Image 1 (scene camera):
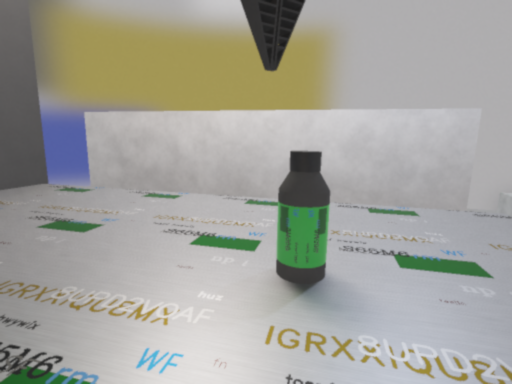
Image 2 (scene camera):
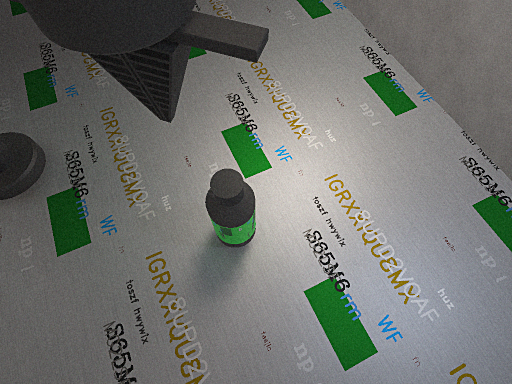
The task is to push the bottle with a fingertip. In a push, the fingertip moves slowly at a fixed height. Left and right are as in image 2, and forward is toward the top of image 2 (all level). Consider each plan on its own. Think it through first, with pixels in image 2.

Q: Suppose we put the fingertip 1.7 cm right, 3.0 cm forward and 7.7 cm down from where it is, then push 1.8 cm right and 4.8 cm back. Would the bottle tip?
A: Center of mass: (232, 212)
Path: (212, 146) to (229, 193)
The push is 10.1 cm up, and the edge of the base is 2.3 cm past the center of mass.
Tipping takes table friction over about 0.2, and most tables have more.
Answer: Yes

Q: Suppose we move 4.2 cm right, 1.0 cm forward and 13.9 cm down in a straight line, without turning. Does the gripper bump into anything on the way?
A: Path of the gripper's tip: (167, 118) to (241, 194)
Height above the table: 17.8 cm to 3.9 cm
After 8.1 cm, a finger hits the bottle at (222, 169).
Answer: Yes
